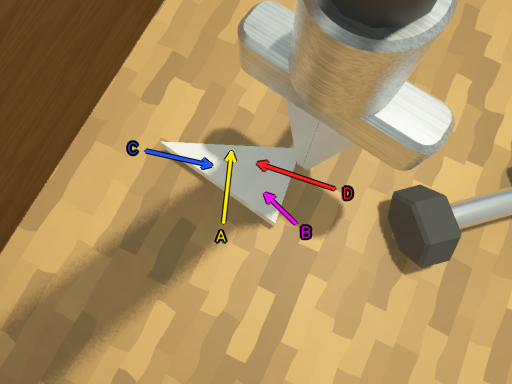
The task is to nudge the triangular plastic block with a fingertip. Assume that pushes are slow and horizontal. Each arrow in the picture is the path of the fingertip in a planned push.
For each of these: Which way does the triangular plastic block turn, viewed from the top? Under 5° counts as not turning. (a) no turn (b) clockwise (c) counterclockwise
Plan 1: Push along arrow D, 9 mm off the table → c
